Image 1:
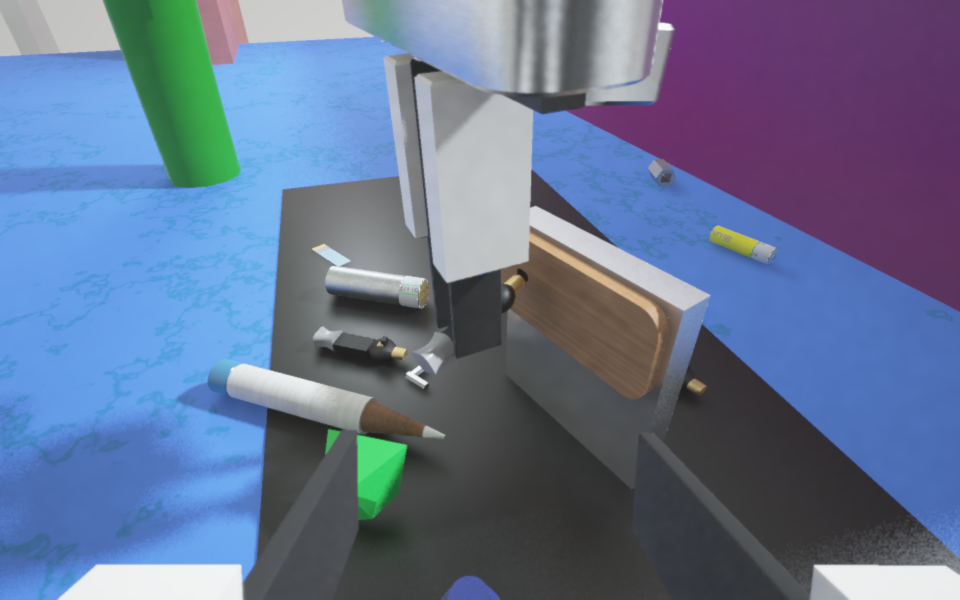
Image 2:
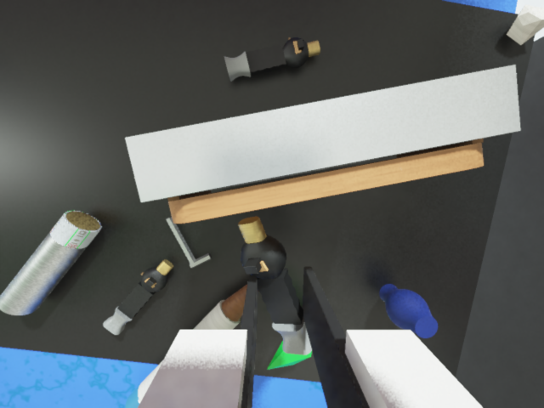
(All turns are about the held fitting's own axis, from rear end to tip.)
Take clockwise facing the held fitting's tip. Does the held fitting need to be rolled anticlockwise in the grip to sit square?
Yes
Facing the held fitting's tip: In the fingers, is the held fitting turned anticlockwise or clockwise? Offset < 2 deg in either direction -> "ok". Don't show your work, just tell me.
Clockwise
